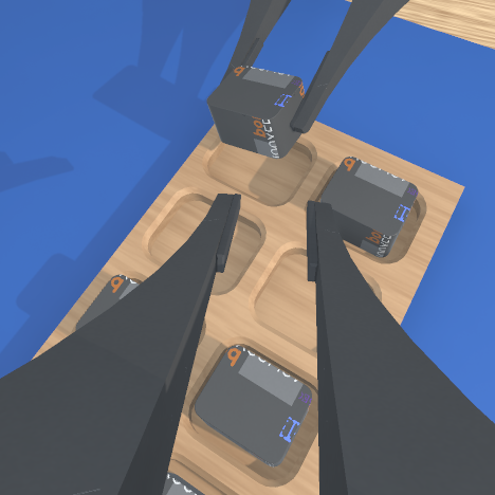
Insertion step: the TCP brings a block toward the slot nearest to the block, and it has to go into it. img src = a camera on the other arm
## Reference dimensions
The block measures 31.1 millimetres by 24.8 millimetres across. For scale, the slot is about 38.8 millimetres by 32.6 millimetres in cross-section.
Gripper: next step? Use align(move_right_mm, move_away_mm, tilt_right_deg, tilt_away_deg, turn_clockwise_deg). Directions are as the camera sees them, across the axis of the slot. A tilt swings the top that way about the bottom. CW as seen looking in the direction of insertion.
align(-2.7, -4.2, 10, -12, 0)

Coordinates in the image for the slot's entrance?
[259, 158]

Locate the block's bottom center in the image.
[264, 130]

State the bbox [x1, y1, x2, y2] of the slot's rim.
[200, 113, 318, 208]

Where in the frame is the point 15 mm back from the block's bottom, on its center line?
[256, 101]

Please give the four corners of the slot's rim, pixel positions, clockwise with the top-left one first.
[240, 113], [318, 149], [280, 208], [200, 167]

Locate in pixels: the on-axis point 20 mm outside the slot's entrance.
[258, 130]

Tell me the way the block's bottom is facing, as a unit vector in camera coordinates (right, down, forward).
[0.21, 0.65, 0.73]

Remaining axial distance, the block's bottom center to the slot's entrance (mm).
14 mm

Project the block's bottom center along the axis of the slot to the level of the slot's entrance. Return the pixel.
[265, 149]

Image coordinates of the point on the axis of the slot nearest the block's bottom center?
[258, 139]

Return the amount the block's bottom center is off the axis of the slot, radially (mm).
5
